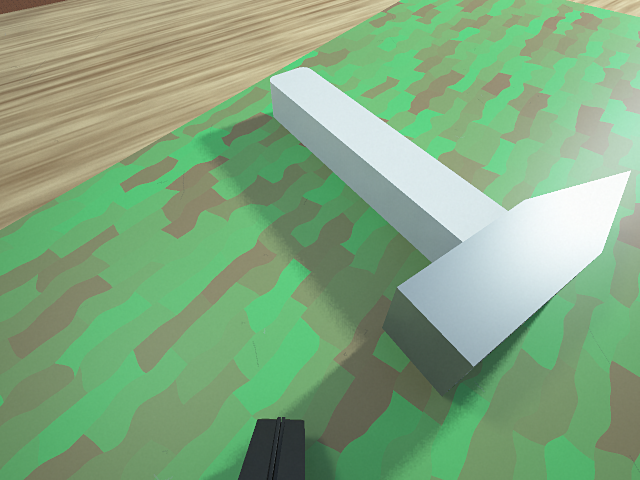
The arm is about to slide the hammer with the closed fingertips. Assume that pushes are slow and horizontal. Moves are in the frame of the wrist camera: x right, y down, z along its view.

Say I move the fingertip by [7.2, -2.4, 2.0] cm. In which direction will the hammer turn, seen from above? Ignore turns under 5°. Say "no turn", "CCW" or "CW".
CCW
